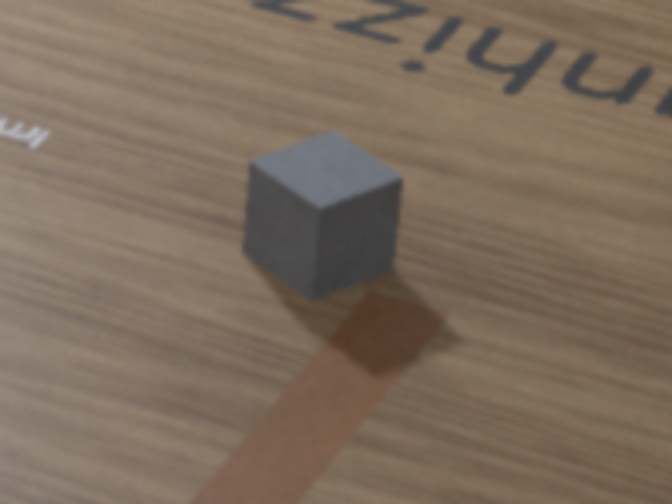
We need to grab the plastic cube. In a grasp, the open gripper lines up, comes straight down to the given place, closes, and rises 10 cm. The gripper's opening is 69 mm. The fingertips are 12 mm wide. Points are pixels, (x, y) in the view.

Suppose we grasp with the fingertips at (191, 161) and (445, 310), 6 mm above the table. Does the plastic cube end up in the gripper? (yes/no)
yes
